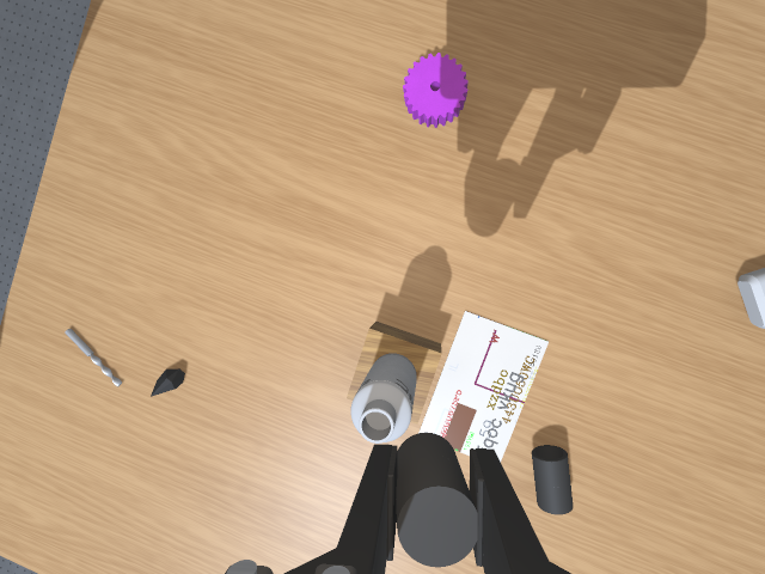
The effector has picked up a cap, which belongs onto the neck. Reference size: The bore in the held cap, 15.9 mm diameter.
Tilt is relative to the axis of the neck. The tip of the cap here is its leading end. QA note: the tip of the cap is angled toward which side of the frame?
Left
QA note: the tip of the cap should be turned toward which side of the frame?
Right
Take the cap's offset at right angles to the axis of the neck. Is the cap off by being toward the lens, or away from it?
Toward the lens, 5 mm.
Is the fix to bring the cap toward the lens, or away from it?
Away from the lens, 5 mm.
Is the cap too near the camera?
Yes
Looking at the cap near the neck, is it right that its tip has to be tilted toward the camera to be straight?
Yes
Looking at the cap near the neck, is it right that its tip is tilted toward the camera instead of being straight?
No
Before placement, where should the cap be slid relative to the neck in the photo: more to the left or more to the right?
It should be slid more to the left.
